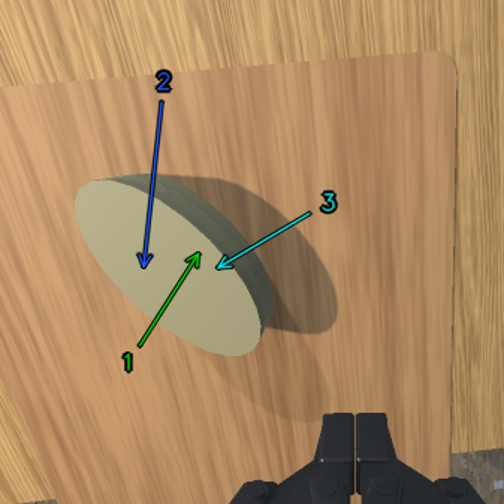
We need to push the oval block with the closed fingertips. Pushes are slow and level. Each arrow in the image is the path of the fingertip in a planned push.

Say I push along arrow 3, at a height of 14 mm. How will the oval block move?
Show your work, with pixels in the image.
The push goes from (309, 213) to (218, 267).
In the image, it goes mostly left.
The center of mass is at (188, 263). Projected to the push's height, it's at (192, 260).
The push's line passes below the center of mass.
Pushing left, below the center of mass, turns it clockwise.
Answer: It slides, and turns clockwise by about 30° (seen from above).
